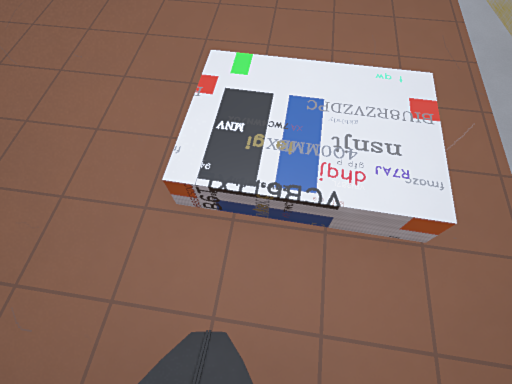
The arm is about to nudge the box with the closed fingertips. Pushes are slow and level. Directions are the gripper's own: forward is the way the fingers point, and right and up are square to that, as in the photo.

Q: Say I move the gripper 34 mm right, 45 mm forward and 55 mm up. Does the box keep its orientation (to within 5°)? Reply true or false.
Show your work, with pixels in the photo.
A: The push goes from (209, 338) to (294, 165).
In the photo, it goes mostly up.
The center of mass is at (307, 136).
The push's line passes through the center of mass.
Pushing up, through the center of mass, slides it with almost no turn.
Answer: true
